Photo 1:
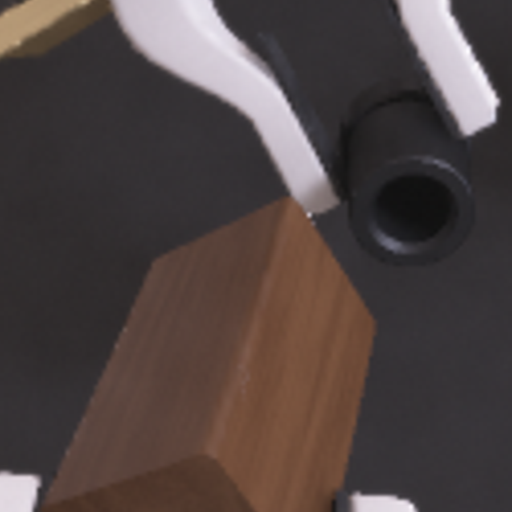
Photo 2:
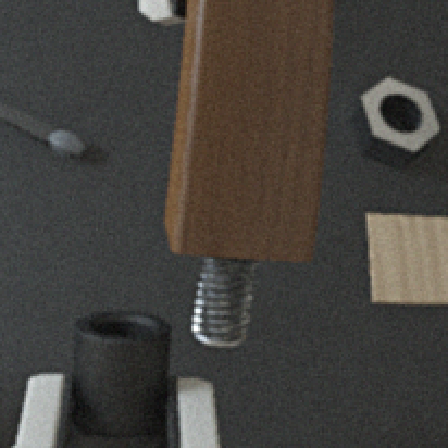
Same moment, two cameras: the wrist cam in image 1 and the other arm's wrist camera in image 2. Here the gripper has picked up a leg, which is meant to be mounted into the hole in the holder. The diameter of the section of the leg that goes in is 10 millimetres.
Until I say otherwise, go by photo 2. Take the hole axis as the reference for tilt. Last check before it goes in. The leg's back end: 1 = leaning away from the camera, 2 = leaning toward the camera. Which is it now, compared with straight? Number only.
2

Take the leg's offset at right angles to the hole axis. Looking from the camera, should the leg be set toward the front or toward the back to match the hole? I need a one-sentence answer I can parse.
It should be set toward the back.

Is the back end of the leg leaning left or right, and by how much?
Right, 4°

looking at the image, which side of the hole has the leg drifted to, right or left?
right
